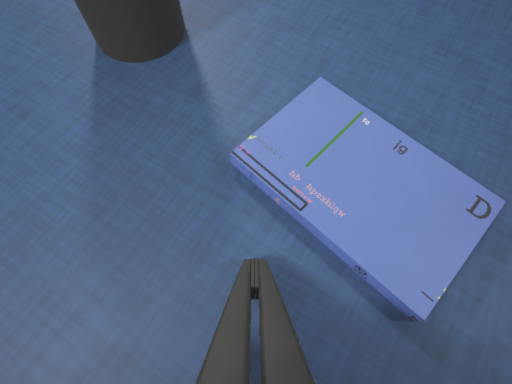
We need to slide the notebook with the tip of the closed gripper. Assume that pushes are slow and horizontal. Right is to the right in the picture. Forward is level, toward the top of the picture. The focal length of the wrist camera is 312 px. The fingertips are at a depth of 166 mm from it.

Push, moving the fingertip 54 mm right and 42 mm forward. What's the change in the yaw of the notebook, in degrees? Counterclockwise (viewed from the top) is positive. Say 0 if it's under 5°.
0
